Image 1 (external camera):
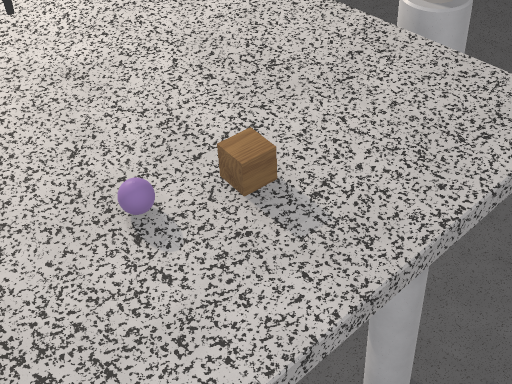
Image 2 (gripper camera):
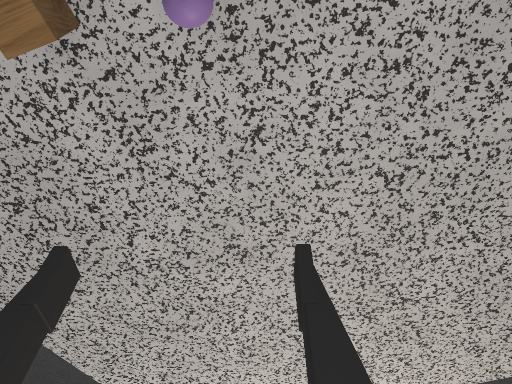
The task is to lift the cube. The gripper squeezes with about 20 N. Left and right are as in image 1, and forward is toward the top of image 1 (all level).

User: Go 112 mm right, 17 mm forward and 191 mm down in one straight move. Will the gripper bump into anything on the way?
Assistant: Yes.
